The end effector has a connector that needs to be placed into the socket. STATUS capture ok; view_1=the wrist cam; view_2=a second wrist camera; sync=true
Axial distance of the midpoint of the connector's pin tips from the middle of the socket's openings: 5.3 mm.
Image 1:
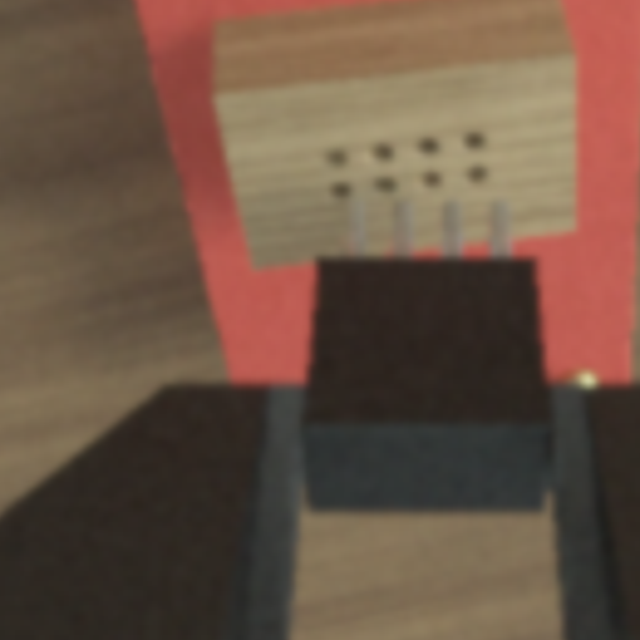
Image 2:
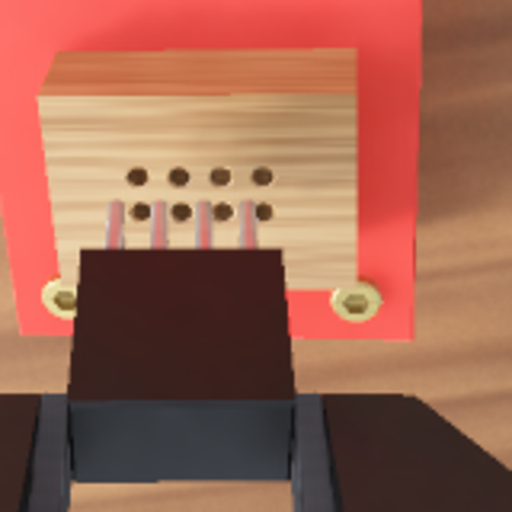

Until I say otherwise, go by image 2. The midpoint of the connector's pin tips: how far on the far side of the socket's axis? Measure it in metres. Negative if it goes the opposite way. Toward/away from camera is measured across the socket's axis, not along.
-0.0005
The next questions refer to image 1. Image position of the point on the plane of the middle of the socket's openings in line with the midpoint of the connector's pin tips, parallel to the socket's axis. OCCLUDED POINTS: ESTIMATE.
[419, 172]
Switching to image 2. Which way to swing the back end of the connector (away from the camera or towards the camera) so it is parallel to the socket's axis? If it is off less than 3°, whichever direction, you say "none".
Towards
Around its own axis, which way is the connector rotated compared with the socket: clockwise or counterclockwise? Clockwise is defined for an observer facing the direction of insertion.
Clockwise
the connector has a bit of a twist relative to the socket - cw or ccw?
cw
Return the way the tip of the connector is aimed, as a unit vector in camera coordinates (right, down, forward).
[-0.01, -0.58, 0.81]
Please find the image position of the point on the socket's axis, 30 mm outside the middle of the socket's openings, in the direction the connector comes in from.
[158, 438]
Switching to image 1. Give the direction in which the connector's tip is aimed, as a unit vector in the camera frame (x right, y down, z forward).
[-0.01, -0.58, 0.81]
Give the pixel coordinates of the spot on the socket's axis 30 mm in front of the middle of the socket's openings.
[451, 514]
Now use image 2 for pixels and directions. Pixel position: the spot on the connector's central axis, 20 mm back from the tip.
[181, 409]
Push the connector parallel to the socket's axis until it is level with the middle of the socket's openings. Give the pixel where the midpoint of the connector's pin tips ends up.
[188, 188]
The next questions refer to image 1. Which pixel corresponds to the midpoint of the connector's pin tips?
[427, 223]
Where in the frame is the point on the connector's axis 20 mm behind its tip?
[426, 433]
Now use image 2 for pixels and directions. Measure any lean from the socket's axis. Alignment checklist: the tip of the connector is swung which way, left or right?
left
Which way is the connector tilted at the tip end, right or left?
Left
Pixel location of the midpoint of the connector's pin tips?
[181, 222]
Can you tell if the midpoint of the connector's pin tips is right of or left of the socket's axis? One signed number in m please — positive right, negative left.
-0.0012
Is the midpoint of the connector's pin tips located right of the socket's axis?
No
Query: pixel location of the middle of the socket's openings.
[201, 195]
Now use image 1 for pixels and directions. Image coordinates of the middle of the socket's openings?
[405, 167]
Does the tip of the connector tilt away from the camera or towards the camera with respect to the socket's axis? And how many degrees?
Away, 7.0°
